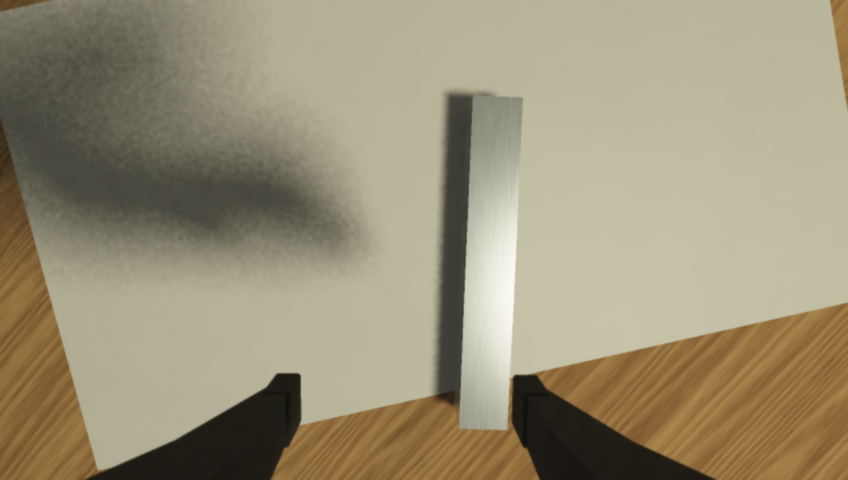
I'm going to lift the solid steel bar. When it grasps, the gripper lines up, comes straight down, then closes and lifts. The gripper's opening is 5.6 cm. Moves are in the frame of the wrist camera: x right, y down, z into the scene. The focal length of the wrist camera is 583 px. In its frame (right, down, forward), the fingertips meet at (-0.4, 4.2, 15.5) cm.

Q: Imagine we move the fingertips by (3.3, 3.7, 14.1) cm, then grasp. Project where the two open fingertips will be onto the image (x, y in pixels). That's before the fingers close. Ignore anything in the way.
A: (425, 394) and (535, 395)

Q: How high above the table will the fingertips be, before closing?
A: 1.1 cm

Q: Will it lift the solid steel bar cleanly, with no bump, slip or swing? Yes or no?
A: No

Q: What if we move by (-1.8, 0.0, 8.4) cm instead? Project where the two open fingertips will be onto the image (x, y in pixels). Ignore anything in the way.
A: (299, 342) and (436, 343)

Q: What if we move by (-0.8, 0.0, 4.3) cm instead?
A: (303, 363) and (468, 364)

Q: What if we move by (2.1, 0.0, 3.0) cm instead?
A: (387, 372) and (563, 373)

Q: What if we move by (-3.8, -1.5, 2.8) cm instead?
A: (198, 326) and (378, 328)

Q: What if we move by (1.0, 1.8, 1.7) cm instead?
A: (348, 441) and (537, 442)

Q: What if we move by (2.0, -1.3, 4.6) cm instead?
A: (387, 324) and (549, 325)
